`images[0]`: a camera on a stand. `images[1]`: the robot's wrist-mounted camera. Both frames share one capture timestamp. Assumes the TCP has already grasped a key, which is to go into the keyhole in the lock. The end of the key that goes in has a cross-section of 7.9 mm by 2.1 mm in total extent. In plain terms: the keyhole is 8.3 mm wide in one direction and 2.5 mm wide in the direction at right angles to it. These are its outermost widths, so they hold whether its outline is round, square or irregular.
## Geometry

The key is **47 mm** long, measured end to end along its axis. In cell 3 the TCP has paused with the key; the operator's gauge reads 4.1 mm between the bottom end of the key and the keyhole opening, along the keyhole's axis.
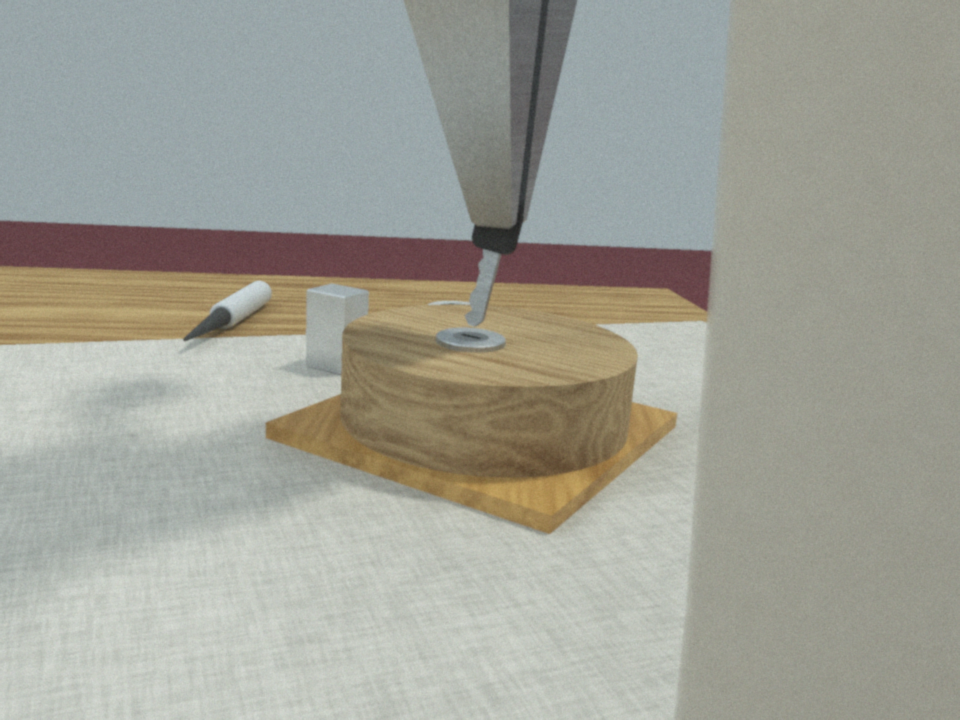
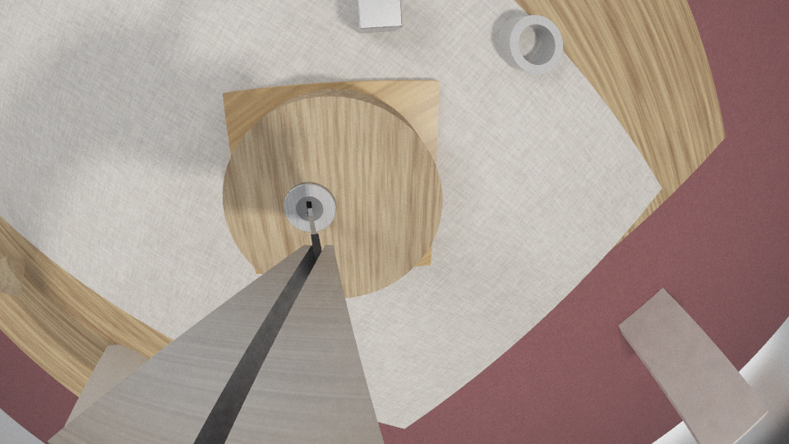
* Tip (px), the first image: (472, 325)
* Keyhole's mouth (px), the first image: (470, 336)
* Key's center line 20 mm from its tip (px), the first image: (485, 274)
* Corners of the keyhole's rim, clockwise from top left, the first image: (459, 335), (463, 333), (481, 337), (478, 339)
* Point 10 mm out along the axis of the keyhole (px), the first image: (472, 311)
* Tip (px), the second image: (310, 212)
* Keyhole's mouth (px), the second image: (309, 209)
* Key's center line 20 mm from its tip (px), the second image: (314, 235)
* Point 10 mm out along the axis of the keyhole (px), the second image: (307, 218)
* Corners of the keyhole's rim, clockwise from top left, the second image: (306, 201), (311, 201), (313, 216), (308, 216)
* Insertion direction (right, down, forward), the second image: [-0.11, -0.47, 0.88]
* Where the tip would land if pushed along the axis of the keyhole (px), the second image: (311, 208)
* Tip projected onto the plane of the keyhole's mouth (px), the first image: (471, 335)
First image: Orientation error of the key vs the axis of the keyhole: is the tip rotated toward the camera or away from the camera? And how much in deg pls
6.7° toward
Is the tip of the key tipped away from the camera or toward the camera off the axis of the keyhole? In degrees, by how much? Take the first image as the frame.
6.7° toward
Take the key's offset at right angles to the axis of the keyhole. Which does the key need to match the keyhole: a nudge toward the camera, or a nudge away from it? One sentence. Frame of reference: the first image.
It needs a nudge toward the camera.
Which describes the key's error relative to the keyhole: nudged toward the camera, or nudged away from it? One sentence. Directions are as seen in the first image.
It's nudged away from the camera.
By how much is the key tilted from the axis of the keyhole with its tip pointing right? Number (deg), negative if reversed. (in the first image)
-10.3
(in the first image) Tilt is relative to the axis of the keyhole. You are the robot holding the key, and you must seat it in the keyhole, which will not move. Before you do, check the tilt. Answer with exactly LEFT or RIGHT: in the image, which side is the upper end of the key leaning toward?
RIGHT
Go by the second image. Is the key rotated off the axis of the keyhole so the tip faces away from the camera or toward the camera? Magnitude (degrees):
1.5° toward
